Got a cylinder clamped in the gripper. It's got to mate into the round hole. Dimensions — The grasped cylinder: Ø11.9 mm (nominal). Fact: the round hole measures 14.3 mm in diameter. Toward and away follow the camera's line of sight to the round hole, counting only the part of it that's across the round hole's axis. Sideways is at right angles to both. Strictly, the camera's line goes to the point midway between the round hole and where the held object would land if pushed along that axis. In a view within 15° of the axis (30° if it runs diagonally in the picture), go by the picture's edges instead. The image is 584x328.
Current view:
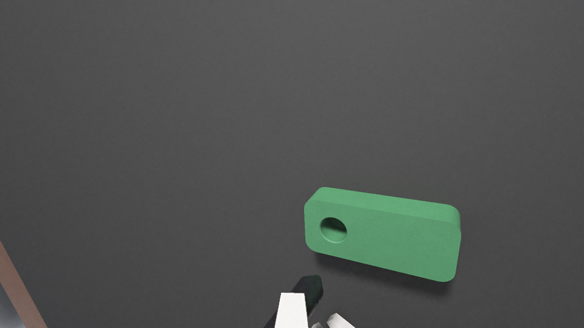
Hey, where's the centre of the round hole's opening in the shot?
(333, 230)
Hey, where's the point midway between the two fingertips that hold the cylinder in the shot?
(292, 311)
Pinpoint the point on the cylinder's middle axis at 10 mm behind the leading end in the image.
(307, 292)
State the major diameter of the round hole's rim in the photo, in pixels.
28
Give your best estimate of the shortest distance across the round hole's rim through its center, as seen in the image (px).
22
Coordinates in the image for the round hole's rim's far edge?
(327, 239)
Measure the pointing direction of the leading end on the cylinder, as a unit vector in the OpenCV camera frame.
[0.48, -0.32, 0.81]
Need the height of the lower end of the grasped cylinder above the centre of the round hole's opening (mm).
26.8
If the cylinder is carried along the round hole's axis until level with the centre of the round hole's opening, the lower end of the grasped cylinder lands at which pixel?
(336, 244)
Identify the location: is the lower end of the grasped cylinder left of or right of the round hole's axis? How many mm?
5.1 mm right
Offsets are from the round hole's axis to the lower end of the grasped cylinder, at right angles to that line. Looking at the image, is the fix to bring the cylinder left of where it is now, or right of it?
The fix is to bring it left.
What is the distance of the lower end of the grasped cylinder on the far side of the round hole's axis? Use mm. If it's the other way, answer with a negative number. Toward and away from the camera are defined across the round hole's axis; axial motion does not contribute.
6.8
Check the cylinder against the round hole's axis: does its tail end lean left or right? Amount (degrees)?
3 degrees left
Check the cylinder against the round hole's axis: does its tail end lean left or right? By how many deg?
3 degrees left
